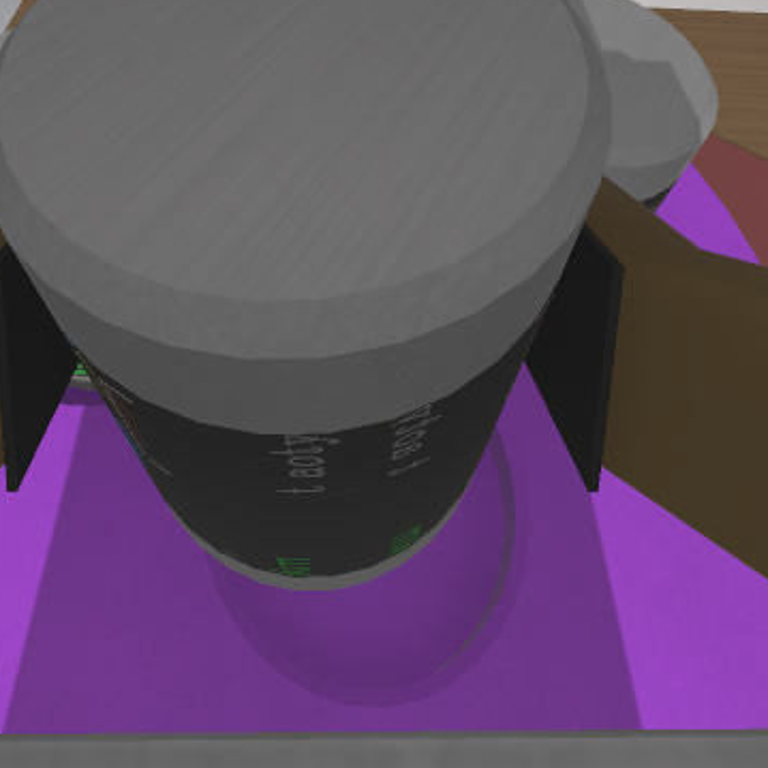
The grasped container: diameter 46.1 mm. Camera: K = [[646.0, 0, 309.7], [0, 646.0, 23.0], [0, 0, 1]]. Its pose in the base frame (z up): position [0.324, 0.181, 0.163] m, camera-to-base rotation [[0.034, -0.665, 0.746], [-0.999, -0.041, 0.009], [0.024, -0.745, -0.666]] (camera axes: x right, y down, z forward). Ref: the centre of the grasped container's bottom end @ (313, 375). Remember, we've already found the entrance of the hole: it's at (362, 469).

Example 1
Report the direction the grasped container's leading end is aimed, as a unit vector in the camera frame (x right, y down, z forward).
[0.03, 0.76, 0.65]
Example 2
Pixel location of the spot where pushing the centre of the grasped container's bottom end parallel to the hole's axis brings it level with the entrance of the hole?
(307, 454)
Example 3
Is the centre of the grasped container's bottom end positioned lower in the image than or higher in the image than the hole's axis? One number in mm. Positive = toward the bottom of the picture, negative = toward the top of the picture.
-2.2
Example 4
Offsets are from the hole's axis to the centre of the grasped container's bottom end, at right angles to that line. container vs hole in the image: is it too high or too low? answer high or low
high
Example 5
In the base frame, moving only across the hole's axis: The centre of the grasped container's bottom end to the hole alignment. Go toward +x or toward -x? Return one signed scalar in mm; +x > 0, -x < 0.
-1.9
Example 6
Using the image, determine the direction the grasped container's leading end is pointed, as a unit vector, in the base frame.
[-0.02, -0.05, -1.00]
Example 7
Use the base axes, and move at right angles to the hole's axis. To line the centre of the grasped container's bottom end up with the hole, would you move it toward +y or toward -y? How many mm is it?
9.6 mm -y
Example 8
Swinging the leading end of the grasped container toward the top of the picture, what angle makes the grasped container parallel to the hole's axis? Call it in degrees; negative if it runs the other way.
1
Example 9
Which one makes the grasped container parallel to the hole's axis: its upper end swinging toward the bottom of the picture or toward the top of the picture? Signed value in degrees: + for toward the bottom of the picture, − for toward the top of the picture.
1
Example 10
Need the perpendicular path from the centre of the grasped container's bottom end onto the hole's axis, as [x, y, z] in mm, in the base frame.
[-1.9, -9.6, 0.0]
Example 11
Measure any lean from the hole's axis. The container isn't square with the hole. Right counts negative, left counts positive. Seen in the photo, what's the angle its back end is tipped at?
3°
